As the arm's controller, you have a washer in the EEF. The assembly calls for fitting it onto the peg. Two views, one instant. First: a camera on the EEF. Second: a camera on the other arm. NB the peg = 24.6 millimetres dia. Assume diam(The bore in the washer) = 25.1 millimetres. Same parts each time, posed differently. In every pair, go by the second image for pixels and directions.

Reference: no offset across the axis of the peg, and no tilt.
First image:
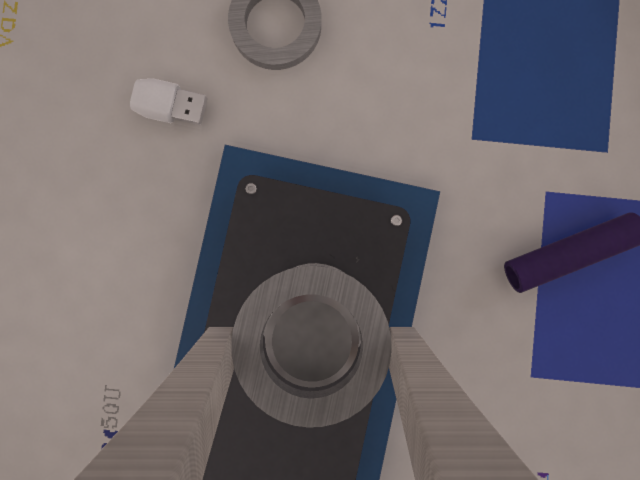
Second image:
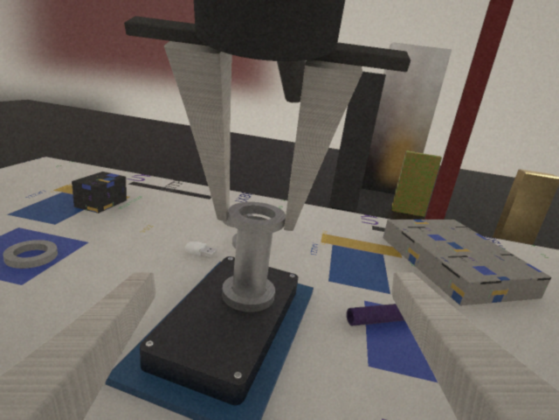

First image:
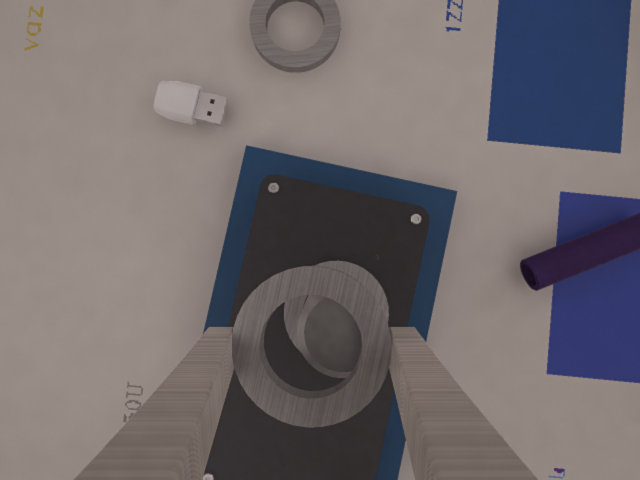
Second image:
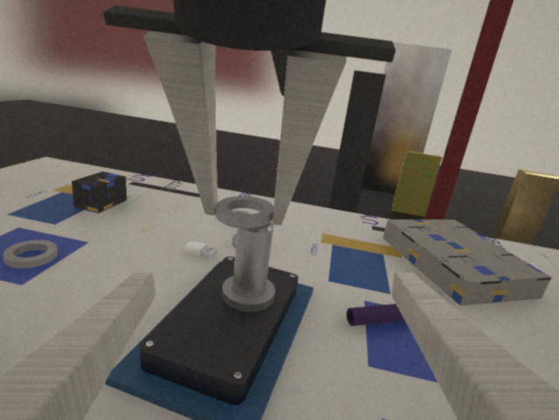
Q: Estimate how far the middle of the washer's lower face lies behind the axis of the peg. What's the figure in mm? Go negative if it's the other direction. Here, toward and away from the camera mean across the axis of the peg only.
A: -0.7
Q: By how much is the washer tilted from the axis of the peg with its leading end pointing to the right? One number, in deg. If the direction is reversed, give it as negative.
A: 3
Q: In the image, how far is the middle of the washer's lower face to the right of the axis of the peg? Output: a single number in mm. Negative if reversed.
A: -8.1
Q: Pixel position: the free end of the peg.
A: [256, 222]
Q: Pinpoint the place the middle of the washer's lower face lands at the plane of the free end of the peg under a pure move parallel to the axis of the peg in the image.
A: [244, 221]

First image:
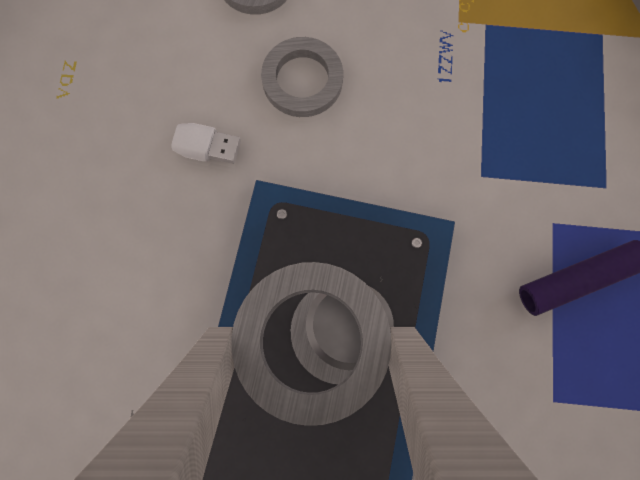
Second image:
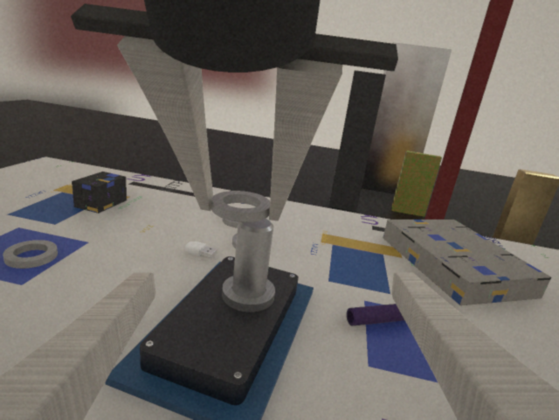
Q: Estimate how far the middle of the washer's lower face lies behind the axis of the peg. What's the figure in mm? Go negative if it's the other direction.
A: -3.3
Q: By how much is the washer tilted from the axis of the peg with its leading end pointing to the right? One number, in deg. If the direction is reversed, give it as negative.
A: 0
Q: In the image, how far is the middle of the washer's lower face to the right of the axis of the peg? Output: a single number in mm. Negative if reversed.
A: -10.9
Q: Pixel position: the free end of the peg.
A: [256, 222]
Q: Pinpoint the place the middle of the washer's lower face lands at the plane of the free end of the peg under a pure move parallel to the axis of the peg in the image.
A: [239, 222]

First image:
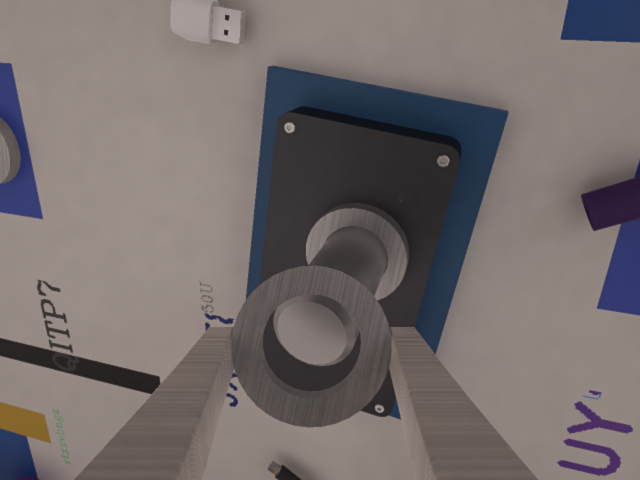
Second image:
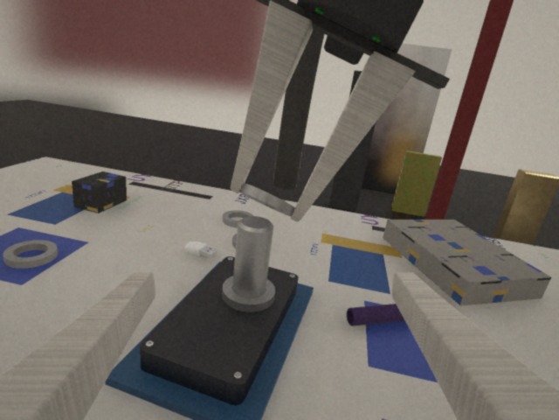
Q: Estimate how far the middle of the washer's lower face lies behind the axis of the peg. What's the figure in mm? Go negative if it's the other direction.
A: 5.0
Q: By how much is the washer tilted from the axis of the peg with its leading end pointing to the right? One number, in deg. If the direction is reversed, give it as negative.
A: -19
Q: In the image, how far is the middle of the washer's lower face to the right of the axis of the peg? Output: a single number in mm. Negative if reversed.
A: 4.8
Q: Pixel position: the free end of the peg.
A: [256, 222]
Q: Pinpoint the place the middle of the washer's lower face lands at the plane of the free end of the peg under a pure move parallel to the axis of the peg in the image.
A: [263, 220]

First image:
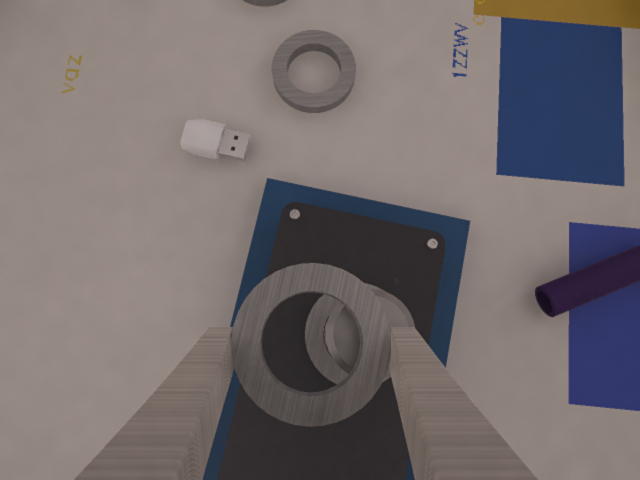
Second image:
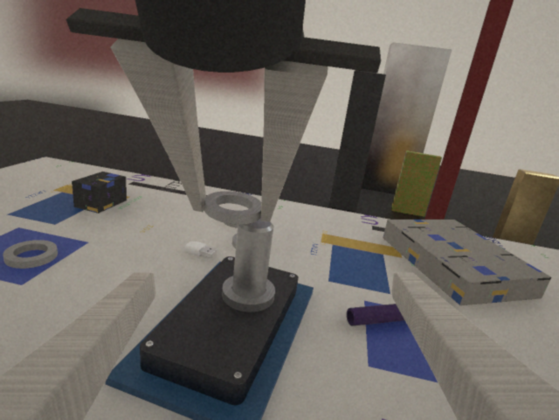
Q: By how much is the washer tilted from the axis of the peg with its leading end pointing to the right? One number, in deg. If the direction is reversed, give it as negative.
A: -2
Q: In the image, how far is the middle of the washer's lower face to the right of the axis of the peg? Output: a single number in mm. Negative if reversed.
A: -16.2
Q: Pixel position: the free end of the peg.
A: [256, 222]
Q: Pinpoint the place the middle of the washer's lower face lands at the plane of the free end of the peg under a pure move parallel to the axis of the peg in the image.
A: [232, 219]
